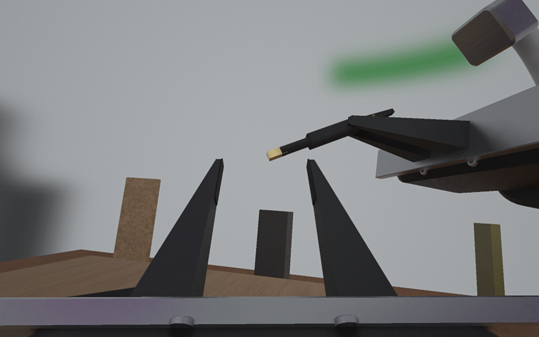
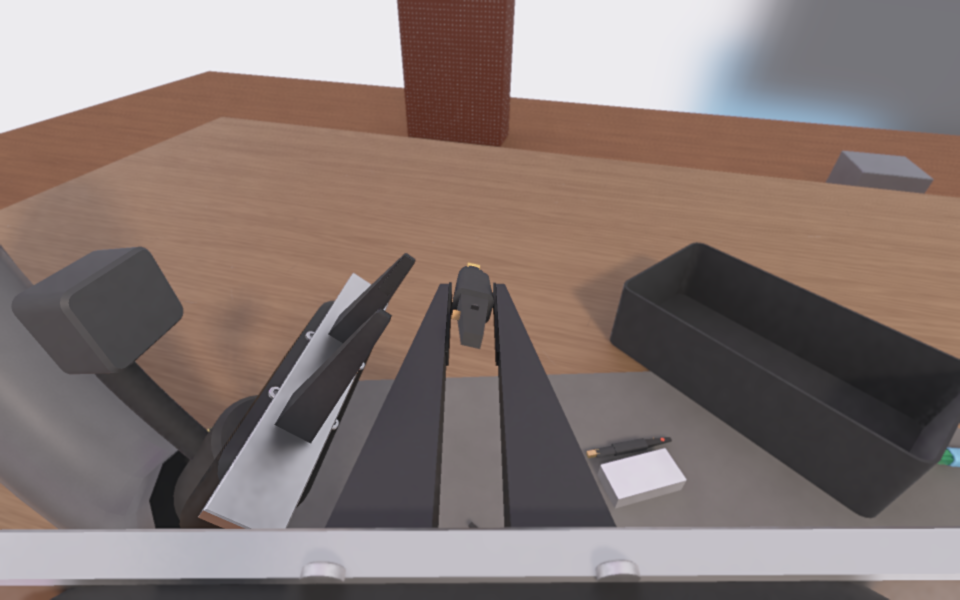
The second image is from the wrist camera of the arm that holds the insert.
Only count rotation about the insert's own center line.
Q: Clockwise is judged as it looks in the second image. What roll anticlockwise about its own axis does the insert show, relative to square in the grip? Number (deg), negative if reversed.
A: -13.3
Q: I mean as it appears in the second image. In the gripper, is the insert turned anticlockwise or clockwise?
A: clockwise
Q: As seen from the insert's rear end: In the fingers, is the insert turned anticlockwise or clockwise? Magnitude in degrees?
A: 13.3° clockwise
